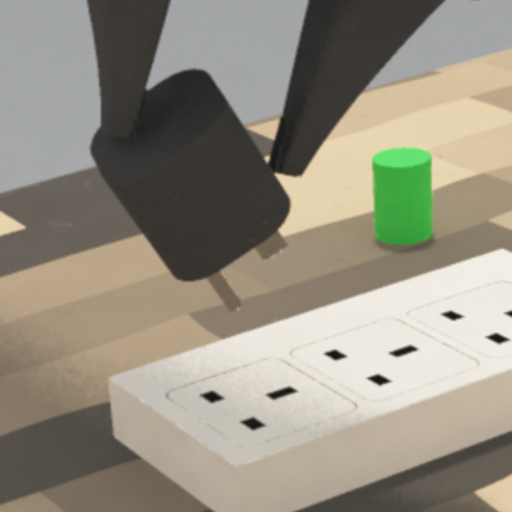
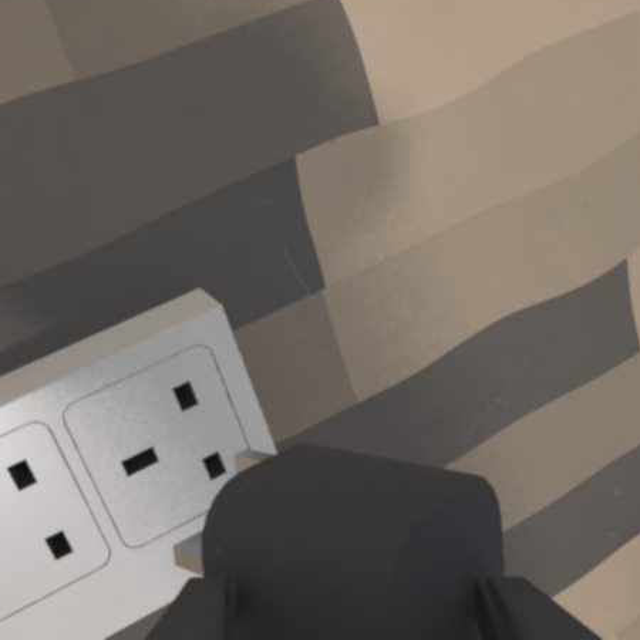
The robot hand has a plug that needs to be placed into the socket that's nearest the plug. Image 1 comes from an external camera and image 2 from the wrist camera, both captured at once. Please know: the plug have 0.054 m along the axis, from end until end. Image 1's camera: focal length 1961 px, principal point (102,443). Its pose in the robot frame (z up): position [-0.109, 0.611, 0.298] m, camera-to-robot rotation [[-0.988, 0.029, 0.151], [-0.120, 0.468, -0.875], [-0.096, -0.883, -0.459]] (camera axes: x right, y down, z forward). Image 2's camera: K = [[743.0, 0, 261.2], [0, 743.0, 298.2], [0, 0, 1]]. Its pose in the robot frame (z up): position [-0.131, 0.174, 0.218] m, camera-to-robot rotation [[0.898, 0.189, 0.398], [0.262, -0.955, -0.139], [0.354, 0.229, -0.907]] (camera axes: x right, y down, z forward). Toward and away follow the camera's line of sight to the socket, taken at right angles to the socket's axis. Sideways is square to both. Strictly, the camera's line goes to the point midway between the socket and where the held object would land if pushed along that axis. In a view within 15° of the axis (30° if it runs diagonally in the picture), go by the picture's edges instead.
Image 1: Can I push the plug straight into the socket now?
No. Tilt the plug's tail end 25 degrees to the right and 15 degrees further from the camera, pivoting on its tip. Roll it 18 degrees anticlockwise, as seen from its tail end. Then slide it straight in.
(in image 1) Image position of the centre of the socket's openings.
(260,400)
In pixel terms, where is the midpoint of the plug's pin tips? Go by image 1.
(252,266)
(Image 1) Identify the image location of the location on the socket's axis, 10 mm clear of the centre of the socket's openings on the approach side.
(258,369)
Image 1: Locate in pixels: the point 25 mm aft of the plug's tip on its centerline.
(209,203)
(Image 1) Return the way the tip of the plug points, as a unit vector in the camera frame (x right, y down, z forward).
[0.51, 0.63, 0.58]
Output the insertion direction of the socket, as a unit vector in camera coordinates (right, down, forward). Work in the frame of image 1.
[0.10, 0.88, 0.46]
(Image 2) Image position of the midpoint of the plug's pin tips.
(214,531)
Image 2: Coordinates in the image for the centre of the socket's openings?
(167,448)
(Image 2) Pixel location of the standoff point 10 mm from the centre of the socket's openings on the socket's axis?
(176,465)
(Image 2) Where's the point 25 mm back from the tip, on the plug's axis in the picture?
(308,562)
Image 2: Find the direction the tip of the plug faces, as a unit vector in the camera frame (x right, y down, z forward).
[-0.74, -0.02, 0.67]
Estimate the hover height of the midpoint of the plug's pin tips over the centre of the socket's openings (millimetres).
41.8
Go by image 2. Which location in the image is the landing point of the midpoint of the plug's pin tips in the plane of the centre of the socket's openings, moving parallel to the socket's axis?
(165,448)
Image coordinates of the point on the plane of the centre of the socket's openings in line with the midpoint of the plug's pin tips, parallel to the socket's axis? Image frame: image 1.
(261,400)
